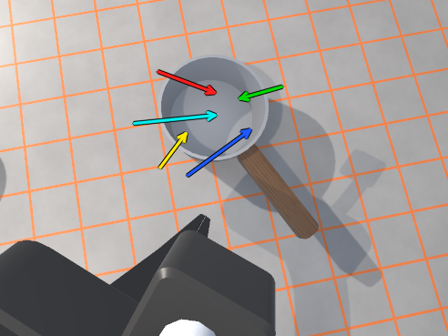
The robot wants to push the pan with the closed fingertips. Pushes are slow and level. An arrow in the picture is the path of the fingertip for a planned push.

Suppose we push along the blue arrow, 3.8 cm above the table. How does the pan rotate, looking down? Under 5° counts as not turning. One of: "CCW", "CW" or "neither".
CCW

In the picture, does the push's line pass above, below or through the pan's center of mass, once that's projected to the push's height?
Below it

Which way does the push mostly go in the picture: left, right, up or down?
right

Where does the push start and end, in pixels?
From [187, 175] to [249, 130]
